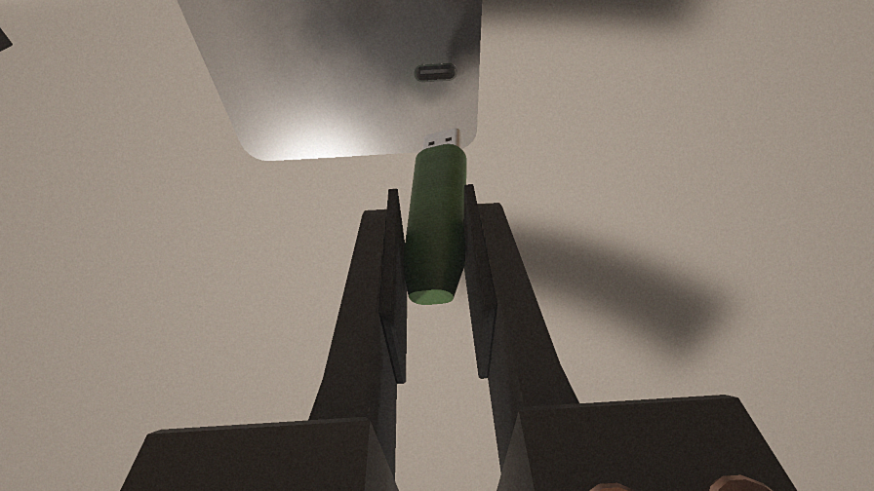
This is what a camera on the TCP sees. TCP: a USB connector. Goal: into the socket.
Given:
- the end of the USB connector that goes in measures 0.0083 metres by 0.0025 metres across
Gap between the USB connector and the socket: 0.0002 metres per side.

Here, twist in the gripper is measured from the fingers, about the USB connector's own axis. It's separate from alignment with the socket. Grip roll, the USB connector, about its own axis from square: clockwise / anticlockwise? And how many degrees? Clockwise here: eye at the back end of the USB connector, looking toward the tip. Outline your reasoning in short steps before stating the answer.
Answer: Across its tip, its midline runs from (424, 139) to (461, 130)
Square in the fingers, that would run from (423, 135) to (461, 135)
So it's rolled about 18° anticlockwise
Answer: 18° anticlockwise

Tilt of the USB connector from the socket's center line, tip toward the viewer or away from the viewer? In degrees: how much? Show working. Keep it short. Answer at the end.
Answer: If it were straight, the USB connector would be seen about 28° from end-on
It's seen about 40° from end-on
Its back end leans 40 - 28 = 12° away from the viewer, so its tip points toward the viewer
Answer: 12° toward

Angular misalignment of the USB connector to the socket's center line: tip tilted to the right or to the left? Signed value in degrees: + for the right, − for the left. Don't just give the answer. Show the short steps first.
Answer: Tip at (442, 135)
30 mm back along its center line: (434, 254)
If it were straight, that would be at (453, 228)
The difference has a component of 23.4 px to the left
At about 6.19 px/mm, that's 23.4 / 6.19 = 3.8 mm
Its back end leans asin(3.8 / 30) = 7° that way, so its tip points to the right
Answer: 7

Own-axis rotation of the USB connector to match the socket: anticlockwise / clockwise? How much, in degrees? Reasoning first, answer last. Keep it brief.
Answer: Across its tip, its midline runs from (424, 139) to (461, 130)
Matched to the socket, that would run from (423, 135) to (461, 135)
So it's rolled about 17° anticlockwise
Answer: 17° clockwise

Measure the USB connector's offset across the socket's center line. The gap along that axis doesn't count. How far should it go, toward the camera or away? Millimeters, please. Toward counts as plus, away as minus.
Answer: +8.6 mm

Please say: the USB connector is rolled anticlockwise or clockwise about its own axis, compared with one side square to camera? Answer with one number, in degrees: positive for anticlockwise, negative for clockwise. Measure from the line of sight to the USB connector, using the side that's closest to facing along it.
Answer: 22

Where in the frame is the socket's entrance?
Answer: (435, 72)

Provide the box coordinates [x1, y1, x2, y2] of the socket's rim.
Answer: [415, 65, 455, 80]

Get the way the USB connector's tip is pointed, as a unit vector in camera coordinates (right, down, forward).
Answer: [0.06, -0.83, 0.55]

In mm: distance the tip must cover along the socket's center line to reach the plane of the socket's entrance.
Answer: 12.1 mm

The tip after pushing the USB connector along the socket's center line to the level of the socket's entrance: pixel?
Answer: (439, 110)
